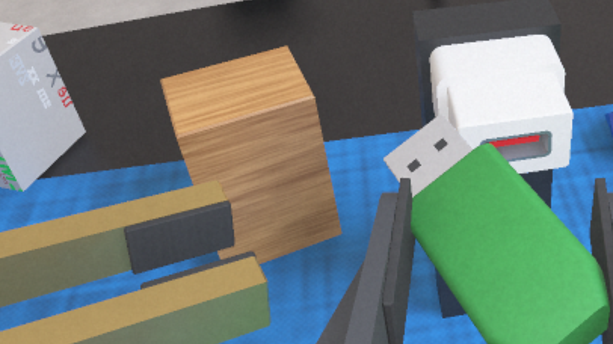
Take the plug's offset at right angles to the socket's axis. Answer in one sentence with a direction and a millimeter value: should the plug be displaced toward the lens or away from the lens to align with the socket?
It should be displaced 18.1 mm away from the lens.
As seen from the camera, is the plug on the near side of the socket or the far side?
near
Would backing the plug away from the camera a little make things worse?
No
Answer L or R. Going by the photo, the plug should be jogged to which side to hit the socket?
R
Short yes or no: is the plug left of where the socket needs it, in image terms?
Yes
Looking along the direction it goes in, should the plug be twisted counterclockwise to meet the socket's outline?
No.
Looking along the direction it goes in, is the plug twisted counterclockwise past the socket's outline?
Yes.
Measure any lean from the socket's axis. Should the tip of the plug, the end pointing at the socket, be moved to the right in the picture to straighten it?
Yes
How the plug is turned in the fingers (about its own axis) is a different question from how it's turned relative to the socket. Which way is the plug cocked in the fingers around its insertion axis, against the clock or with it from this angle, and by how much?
Against the clock, 24°
